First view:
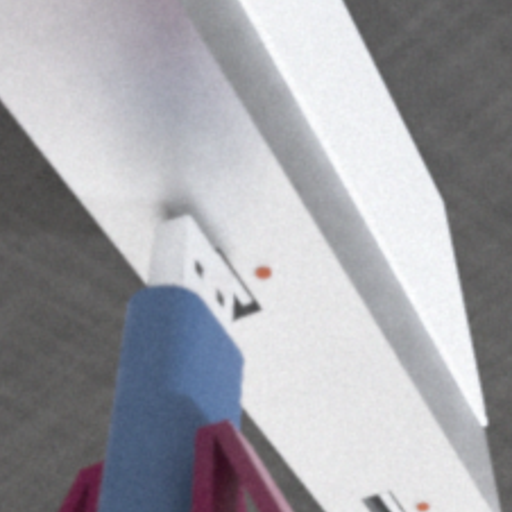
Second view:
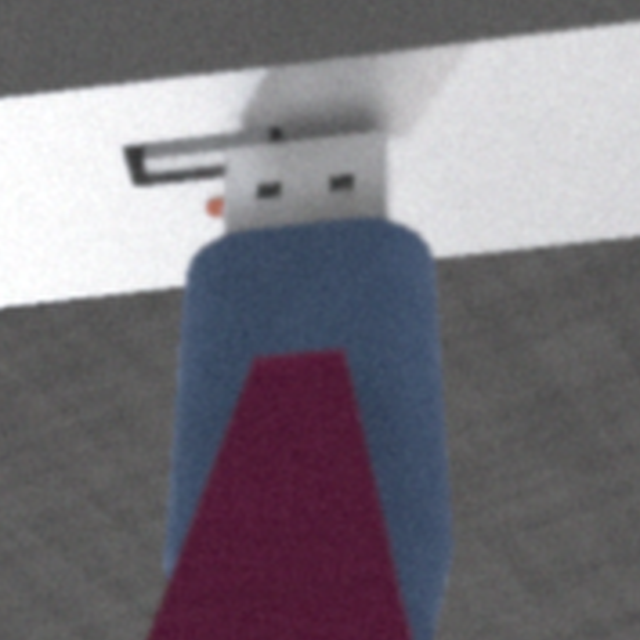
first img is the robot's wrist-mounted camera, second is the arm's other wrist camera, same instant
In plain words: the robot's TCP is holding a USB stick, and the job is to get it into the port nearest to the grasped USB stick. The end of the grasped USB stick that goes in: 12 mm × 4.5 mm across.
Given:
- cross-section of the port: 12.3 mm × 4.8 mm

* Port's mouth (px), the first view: [224, 286]
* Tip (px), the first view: [195, 252]
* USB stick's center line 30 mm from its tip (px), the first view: [173, 468]
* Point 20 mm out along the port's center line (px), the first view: [228, 415]
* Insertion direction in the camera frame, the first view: [0.02, -0.78, 0.63]
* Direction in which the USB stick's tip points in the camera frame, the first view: [0.11, -0.80, 0.59]
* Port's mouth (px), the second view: [205, 158]
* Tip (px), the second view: [309, 161]
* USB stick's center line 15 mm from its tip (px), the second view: [309, 296]
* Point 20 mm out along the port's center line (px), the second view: [198, 358]
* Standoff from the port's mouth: 1.5 mm
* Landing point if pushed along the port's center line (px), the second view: [309, 148]
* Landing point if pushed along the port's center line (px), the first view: [195, 243]

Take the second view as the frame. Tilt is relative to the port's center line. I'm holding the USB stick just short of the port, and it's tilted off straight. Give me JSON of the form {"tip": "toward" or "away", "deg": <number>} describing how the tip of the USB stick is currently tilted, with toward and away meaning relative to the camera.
{"tip": "away", "deg": 5.6}

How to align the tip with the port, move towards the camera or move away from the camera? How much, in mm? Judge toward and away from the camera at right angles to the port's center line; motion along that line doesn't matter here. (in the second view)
Away, 1.1 mm

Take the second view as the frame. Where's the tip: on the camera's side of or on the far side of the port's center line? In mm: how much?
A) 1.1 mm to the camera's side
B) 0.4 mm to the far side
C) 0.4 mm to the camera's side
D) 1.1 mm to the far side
A

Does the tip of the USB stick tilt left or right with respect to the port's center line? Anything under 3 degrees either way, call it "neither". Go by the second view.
neither

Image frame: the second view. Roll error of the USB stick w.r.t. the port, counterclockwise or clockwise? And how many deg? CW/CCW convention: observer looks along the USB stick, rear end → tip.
Clockwise, 0.4 degrees

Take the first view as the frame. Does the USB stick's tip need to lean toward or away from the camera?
It needs to lean away from the camera.

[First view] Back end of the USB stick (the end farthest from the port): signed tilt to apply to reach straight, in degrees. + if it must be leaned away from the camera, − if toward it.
-2.4°
